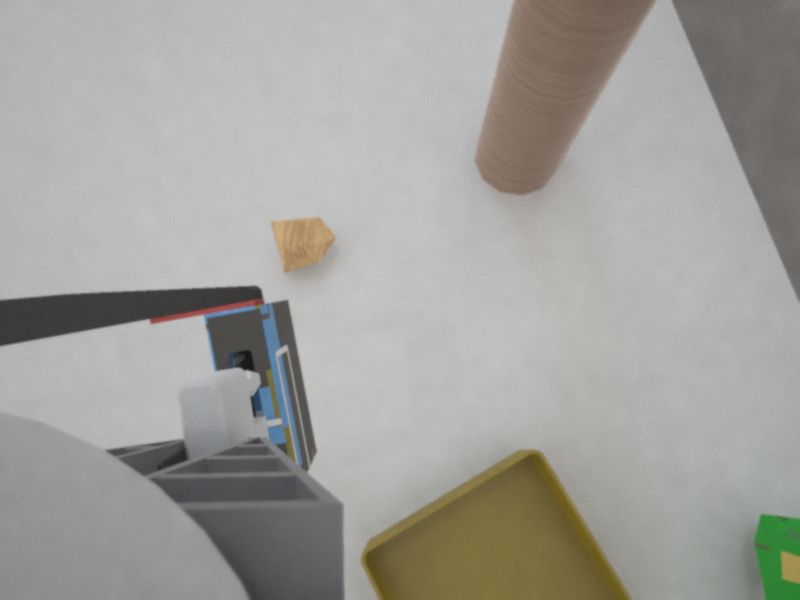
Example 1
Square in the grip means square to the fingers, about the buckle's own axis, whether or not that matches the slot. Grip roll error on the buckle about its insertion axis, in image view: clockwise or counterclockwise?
counterclockwise
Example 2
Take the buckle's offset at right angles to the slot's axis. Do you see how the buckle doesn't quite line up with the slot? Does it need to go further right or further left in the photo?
It needs to go further left.
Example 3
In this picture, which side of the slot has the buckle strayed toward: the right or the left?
It has strayed toward the right.
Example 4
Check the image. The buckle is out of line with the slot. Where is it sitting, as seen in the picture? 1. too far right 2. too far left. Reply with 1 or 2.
1
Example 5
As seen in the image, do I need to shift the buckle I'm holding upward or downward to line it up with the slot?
upward
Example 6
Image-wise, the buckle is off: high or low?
Low
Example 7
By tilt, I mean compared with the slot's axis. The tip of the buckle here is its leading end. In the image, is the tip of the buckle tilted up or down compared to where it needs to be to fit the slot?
down
